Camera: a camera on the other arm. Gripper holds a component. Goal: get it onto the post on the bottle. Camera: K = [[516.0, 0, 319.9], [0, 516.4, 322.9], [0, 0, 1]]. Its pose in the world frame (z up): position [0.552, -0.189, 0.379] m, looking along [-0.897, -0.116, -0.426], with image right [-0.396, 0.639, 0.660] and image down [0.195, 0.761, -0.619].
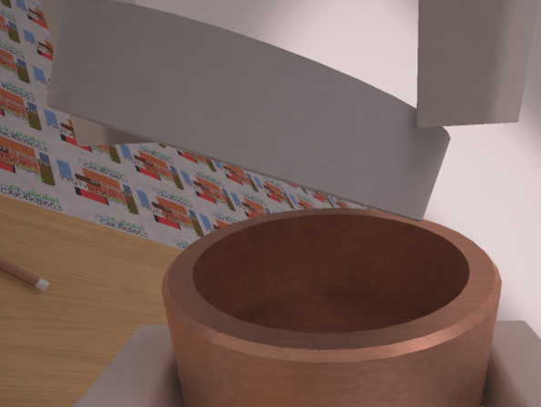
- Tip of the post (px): (330, 260)
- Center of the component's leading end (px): (248, 167)
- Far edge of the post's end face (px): (319, 208)
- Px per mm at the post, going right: 6.4
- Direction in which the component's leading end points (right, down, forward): [-0.29, 0.92, 0.25]
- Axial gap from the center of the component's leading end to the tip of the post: 12.5 mm
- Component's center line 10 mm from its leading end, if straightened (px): (241, 99)
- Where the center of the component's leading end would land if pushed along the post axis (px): (255, 242)

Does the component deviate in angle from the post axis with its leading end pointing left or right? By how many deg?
19 degrees left

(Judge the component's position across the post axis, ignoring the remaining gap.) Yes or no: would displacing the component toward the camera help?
Yes

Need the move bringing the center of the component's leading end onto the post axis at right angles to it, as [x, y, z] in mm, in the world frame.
[2.0, 11.9, 8.9]

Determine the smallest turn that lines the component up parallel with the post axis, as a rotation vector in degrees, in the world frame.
[10, 19, 11]

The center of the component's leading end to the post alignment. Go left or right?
Right

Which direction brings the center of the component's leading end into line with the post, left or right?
Right

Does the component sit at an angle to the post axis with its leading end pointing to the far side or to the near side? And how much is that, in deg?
15 degrees to the near side
